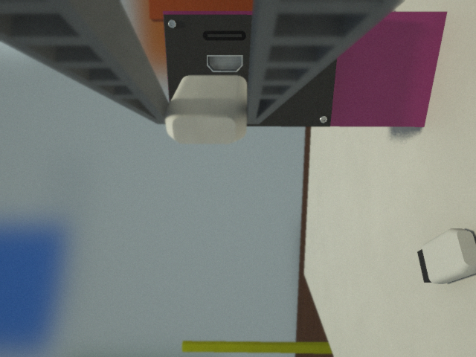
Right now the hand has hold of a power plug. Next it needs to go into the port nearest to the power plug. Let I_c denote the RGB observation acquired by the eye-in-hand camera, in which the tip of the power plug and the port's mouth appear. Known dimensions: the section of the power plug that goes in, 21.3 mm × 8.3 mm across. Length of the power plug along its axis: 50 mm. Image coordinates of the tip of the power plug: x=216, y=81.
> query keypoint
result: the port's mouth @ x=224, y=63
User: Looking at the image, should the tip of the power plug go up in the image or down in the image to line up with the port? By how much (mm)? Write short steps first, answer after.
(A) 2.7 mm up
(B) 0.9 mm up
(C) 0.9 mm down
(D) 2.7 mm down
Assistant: Tip at x=216, y=81, port at x=224, y=63
Gap along the axis ≈ 85.4 mm
Pushed straight in, it lands at x=225, y=67
Its miss has a component of 4.2 px down in the image
Scale that way ≈ 1.58 px/mm
Offset = 4.2 / 1.58 = 2.7 mm
Answer: A
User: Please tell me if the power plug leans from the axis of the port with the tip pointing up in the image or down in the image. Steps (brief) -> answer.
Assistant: Tip at x=216, y=81
50 mm back along its center line: x=204, y=130
If it were straight, that would be at x=204, y=99
The difference has a component of 31.4 px down in the image
At about 3.21 px/mm, that's 31.4 / 3.21 = 9.8 mm
Its tail end leans asin(9.8 / 50) = 11° that way, so its tip points up in the image
Answer: Up
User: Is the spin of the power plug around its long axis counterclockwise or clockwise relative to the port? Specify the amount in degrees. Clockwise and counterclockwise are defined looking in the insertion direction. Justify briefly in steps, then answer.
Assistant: Across its tip, its midline runs from x=191, y=81 to x=240, y=81
Matched to the port, that would run from x=191, y=81 to x=240, y=82
So it's rolled about 0°
Answer: 0°
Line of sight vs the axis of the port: 4°
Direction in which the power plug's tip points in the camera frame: [0.02, -0.54, 0.84]
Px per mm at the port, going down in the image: 1.6
